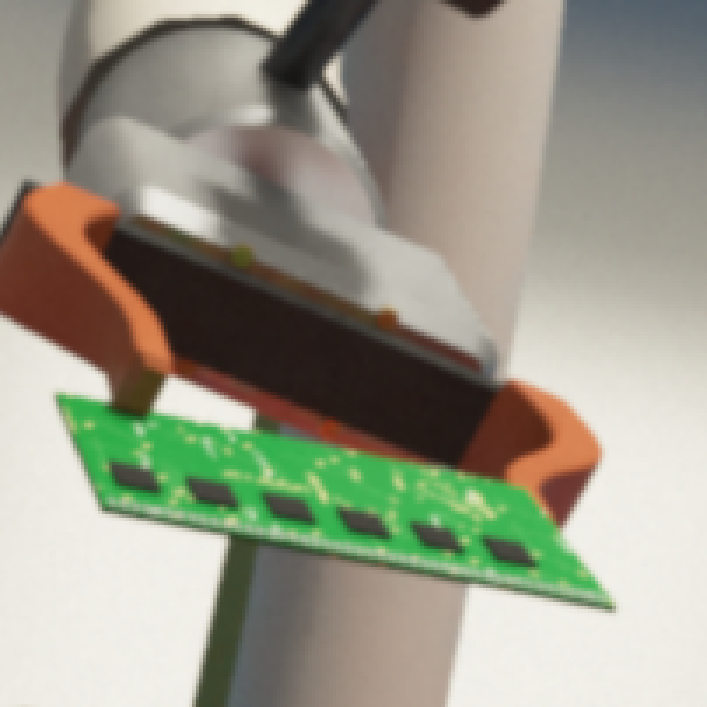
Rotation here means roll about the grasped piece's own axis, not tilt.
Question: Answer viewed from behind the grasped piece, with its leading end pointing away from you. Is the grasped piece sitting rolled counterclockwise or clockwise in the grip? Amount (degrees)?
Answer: 10 deg clockwise
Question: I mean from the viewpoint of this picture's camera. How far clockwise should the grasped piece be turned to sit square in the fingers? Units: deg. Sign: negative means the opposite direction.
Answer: 10
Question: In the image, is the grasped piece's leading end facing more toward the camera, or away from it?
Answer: Toward
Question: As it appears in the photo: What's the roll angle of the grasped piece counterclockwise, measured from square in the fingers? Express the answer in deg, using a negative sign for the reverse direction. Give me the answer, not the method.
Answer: 10
